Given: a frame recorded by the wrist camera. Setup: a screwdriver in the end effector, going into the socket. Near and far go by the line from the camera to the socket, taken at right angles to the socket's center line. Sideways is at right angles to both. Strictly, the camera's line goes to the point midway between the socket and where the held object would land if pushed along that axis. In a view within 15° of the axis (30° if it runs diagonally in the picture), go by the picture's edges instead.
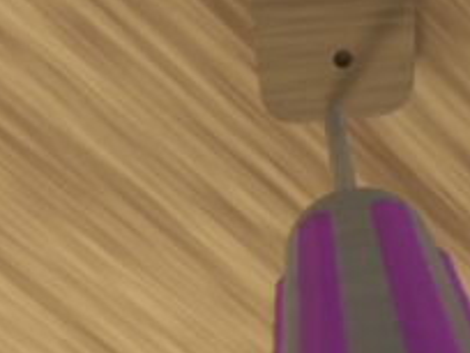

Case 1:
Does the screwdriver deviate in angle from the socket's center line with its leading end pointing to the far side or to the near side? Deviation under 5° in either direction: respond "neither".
far side

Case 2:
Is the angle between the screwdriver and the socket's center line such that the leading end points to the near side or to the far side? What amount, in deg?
far side, 7°

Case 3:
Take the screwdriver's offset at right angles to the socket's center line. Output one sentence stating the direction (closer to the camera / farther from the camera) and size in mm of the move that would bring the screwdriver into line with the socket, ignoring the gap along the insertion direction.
Move it 8.6 mm closer to the camera.

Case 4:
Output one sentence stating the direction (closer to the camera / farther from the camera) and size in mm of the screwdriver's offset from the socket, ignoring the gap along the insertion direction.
The screwdriver is 8.6 mm farther from the camera.

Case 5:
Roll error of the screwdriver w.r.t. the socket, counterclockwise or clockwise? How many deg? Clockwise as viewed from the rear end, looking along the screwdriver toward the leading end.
Unclear from this view: somewhere between 25° clockwise and 6° counterclockwise. I'd look again from closer, or from another side.

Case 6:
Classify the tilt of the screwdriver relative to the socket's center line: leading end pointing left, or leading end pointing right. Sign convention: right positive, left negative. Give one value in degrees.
1

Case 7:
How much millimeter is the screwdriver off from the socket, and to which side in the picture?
6.0 mm to the left

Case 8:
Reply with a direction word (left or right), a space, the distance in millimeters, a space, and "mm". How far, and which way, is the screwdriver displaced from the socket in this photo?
left 6.0 mm

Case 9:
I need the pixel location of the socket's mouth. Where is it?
(342, 58)

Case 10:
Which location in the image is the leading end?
(331, 111)

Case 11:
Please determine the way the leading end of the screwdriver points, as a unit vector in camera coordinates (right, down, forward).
[0.08, -0.35, 0.93]

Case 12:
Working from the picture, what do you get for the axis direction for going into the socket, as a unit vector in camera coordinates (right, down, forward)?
[0.01, -0.44, 0.90]

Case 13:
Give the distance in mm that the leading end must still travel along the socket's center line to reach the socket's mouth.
3.7 mm

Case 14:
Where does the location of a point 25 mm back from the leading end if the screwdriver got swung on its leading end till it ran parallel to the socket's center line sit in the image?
(344, 153)

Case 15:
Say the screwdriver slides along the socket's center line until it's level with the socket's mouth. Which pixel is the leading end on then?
(329, 105)

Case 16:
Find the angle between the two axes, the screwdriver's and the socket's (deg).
7°
